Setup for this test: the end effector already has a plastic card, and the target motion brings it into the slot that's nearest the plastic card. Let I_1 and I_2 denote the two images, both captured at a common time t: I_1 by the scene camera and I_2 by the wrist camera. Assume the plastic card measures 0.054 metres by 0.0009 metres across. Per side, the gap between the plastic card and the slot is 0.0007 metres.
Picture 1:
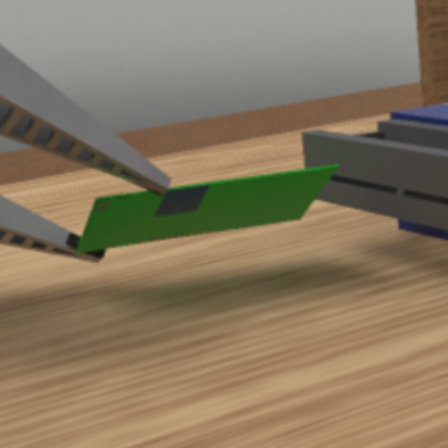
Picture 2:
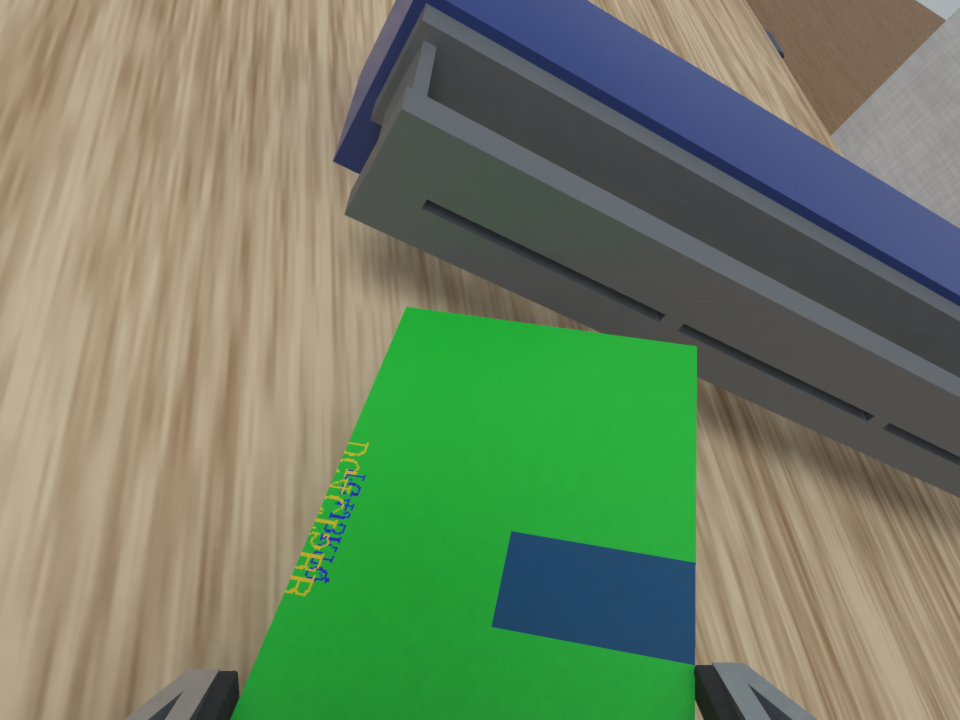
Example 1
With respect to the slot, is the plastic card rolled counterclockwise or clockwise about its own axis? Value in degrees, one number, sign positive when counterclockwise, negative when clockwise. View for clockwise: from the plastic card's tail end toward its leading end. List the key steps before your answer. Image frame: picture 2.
Across its leading end, its midline runs from (413, 308) to (688, 346)
Matched to the slot, that would run from (428, 257) to (660, 392)
So it's rolled about 29° counterclockwise
Answer: 29
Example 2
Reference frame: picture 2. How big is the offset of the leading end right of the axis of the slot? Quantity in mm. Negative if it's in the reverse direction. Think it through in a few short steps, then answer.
Leading end at (548, 327), slot at (549, 264)
Gap along the axis ≈ 16.5 mm
Pushed straight in, it lands at (547, 269)
Its miss has a component of 2.0 px left
Scale that way ≈ 5.07 px/mm
Offset = 2.0 / 5.07 = 0.4 mm
Answer: -0.4
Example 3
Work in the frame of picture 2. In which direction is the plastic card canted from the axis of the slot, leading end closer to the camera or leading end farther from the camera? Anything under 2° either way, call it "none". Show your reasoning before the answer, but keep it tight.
If it were straight, the plastic card would be seen about 44° from end-on
It's seen about 40° from end-on
Its tail end leans 44 - 40 = 4° closer to the camera, so its leading end points farther from the camera
Answer: farther
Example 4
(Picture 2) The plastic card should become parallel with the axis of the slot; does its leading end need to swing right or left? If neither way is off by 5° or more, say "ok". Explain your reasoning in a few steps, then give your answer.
Leading end at (548, 327)
50 mm back along its center line: (500, 550)
If it were straight, that would be at (549, 570)
The difference has a component of 48.8 px left
At about 7.06 px/mm, that's 48.8 / 7.06 = 6.9 mm
Its tail end leans asin(6.9 / 50) = 8° that way, so its leading end points right
Answer: left
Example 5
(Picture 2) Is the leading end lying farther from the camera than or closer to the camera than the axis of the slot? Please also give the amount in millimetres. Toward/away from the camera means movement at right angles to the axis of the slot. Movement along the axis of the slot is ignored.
1.3 mm farther
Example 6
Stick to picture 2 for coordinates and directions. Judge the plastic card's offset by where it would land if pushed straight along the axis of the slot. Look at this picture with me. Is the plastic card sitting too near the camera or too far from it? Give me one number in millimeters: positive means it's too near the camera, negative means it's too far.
-1.3 mm
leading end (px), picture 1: (318, 193)
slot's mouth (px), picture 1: (356, 182)
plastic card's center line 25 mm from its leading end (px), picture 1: (253, 202)
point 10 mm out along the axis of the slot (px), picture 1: (333, 186)
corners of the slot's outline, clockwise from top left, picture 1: (319, 172), (396, 187), (396, 194), (320, 178)
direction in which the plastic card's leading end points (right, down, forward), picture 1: [0.90, -0.18, 0.39]
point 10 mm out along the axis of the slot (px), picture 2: (550, 298)
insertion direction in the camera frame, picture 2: [0.05, -0.72, 0.69]
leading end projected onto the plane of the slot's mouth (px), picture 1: (357, 186)
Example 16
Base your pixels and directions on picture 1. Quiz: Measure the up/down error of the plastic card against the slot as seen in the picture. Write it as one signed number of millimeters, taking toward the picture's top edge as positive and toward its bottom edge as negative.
-1.4 mm
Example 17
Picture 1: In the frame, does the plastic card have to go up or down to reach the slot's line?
It has to go up in the frame.
